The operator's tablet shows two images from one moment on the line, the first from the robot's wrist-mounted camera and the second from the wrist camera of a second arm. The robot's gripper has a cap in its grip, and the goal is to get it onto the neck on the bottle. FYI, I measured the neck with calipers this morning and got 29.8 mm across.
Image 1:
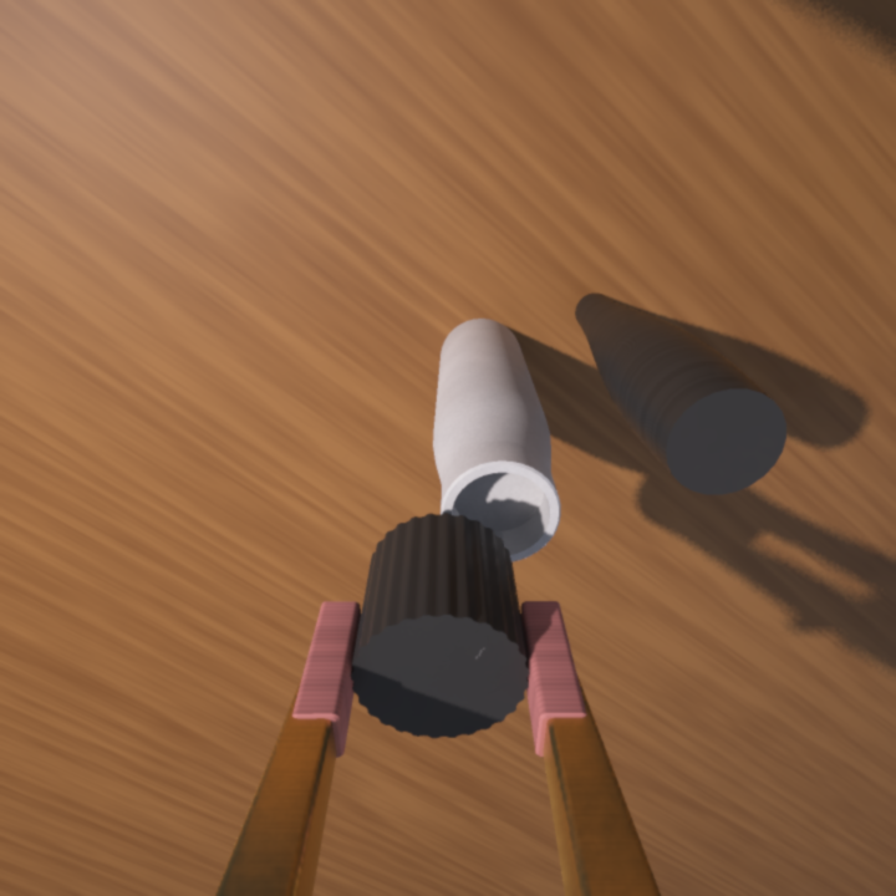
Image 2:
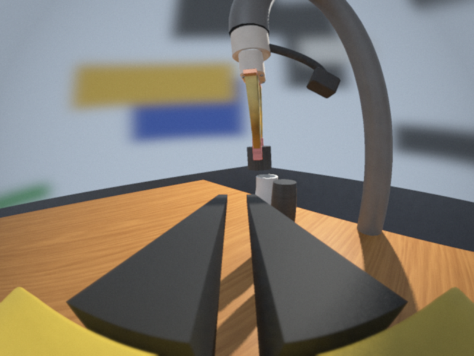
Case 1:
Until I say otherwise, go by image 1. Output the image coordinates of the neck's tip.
[500, 515]
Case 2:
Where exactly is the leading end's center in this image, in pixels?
[441, 571]
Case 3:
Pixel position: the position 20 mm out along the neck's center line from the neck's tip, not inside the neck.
[507, 565]
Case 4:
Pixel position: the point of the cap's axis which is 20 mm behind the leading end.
[440, 634]
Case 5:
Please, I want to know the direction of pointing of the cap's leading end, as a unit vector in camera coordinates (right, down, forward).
[0.00, -0.47, 0.88]
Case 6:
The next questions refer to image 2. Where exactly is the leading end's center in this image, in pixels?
[259, 168]
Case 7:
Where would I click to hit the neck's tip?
[267, 176]
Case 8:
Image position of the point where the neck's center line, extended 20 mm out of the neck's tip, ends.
[267, 161]
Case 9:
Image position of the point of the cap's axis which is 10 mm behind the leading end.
[259, 161]
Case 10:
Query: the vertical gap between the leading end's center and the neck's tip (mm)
8.1
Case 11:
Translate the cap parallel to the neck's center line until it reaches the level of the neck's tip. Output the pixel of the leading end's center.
[259, 174]
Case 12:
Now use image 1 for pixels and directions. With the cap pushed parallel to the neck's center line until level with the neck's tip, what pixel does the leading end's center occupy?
[442, 552]
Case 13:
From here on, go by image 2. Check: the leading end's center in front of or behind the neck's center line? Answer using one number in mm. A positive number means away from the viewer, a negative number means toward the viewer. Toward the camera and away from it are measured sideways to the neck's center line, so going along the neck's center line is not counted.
+15.2
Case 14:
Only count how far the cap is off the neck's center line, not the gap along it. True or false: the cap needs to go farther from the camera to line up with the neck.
False
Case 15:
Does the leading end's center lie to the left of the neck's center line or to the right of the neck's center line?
Left
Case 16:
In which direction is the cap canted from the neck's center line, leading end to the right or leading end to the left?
Right
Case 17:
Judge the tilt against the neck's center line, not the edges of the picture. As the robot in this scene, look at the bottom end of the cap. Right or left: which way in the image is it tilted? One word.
right
